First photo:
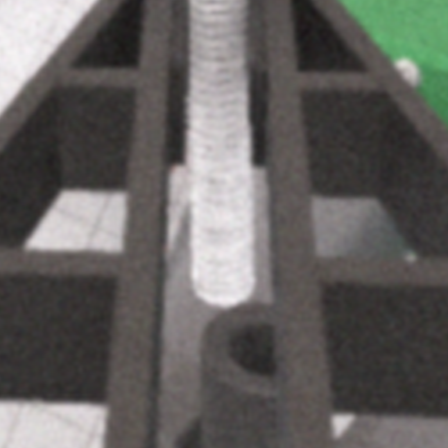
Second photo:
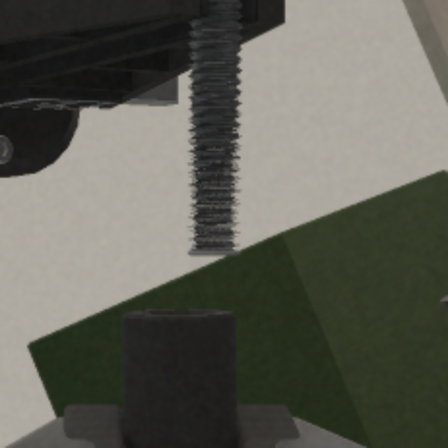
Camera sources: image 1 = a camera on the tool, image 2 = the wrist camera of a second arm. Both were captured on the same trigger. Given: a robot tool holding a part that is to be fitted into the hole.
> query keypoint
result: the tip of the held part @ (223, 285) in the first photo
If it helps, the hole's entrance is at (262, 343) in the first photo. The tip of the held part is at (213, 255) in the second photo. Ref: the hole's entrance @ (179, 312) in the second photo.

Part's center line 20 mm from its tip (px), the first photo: (220, 114)
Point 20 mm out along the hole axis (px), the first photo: (264, 177)
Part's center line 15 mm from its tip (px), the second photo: (214, 118)
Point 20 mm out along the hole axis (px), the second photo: (178, 128)
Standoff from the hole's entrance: 6.2 mm
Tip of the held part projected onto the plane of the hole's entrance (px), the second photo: (214, 311)
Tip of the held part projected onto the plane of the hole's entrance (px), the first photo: (223, 334)
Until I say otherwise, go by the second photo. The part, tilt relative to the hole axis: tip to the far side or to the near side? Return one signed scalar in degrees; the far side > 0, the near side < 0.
-1
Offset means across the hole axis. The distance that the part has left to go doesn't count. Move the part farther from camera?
No
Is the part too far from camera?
Yes
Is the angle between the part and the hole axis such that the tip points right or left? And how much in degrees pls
Left, 1 degree
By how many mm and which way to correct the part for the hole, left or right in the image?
3.8 mm left
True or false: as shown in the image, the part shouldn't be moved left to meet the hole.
False
